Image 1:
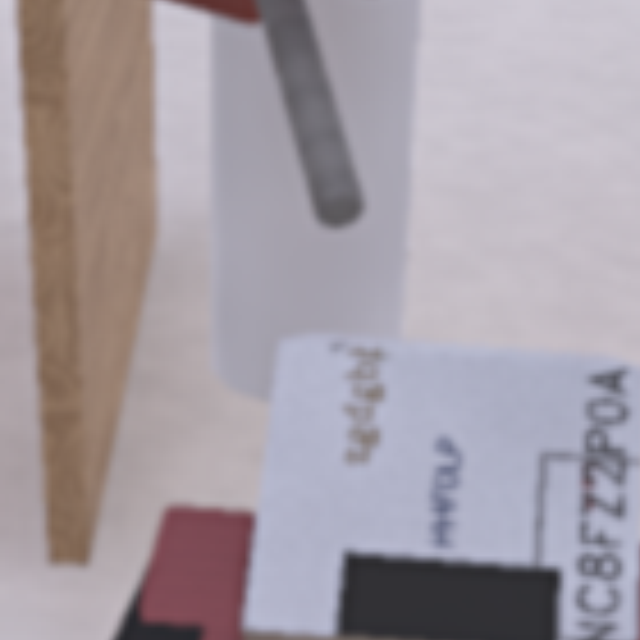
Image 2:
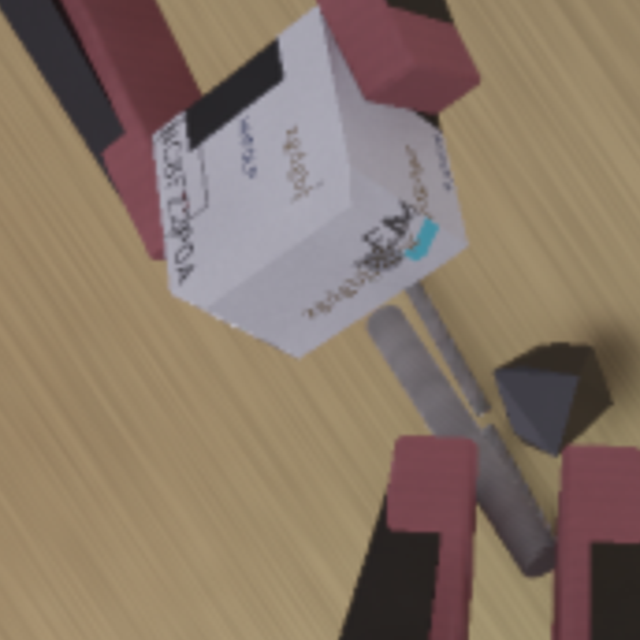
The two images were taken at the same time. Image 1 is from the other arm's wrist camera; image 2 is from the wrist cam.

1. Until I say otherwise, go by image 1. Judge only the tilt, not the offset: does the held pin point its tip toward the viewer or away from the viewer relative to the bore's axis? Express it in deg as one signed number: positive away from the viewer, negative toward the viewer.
-5
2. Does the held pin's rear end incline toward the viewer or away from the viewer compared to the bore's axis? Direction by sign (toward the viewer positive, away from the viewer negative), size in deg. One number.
-5
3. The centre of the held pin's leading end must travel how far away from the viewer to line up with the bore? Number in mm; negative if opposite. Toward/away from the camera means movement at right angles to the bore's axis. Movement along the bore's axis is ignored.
6
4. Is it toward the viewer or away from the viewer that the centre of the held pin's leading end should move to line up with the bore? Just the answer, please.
Away
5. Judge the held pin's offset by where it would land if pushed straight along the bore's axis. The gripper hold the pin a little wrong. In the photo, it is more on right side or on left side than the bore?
Left side
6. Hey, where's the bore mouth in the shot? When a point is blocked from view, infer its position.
[364, 401]
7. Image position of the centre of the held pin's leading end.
[341, 213]
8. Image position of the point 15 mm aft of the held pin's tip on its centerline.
[302, 76]
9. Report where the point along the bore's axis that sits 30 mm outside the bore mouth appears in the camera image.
[395, 104]
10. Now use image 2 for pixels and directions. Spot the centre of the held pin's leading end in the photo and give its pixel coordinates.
[383, 318]
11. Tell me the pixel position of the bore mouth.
[383, 259]
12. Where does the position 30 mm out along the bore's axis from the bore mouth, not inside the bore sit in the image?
[428, 489]
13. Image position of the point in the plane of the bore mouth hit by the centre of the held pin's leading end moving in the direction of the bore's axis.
[364, 220]
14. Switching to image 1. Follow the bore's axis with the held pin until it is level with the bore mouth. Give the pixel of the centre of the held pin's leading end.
[325, 353]
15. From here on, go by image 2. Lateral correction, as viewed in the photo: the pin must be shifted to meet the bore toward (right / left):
Right
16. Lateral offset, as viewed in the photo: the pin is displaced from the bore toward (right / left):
Left
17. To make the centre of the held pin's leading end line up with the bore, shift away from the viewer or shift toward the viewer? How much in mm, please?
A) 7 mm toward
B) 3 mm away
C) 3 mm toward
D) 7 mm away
D
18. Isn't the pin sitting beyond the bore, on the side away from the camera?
No
